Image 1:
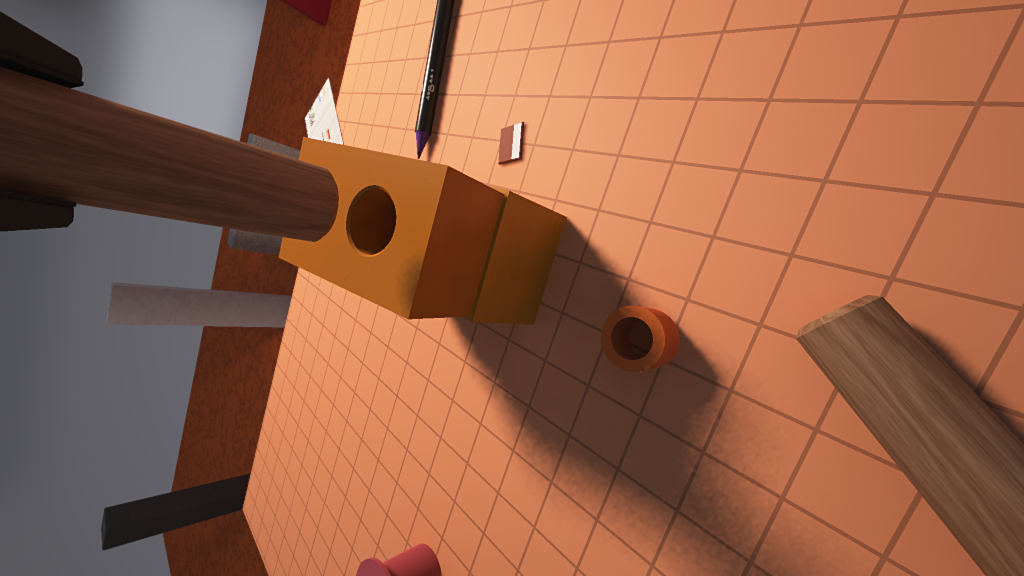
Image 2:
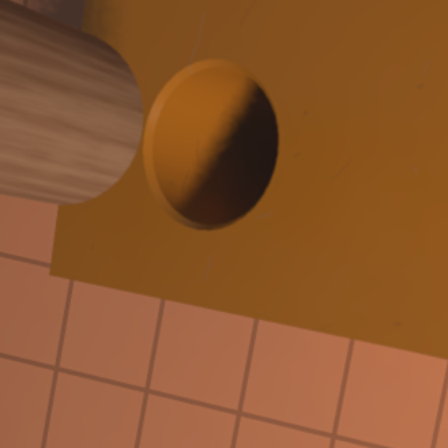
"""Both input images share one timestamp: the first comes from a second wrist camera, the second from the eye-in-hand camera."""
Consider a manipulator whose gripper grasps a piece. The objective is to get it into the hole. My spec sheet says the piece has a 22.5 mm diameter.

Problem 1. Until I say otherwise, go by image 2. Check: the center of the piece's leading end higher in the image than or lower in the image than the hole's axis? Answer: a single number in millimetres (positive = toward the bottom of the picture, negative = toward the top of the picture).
+1.4

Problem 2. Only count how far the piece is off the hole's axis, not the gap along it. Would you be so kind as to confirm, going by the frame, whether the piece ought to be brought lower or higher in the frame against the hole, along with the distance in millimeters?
Higher, 1.4 mm
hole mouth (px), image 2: (209, 144)
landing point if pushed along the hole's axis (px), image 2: (195, 151)
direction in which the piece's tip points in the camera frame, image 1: [0.64, 0.05, 0.77]
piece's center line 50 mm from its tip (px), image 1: (79, 149)
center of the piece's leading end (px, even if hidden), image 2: (75, 121)
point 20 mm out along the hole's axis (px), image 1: (318, 208)

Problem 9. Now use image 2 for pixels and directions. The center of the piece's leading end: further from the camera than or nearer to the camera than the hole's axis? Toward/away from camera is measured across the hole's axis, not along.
further

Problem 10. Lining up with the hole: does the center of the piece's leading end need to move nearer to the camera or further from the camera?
nearer
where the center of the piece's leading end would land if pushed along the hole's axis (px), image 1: (375, 219)
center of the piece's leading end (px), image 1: (324, 206)

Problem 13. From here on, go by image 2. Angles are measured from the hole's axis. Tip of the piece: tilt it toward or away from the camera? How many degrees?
Toward, 10°
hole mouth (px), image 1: (370, 221)
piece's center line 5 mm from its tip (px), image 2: (45, 112)
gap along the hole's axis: 19.9 mm

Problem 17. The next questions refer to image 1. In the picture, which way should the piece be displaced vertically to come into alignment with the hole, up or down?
Down
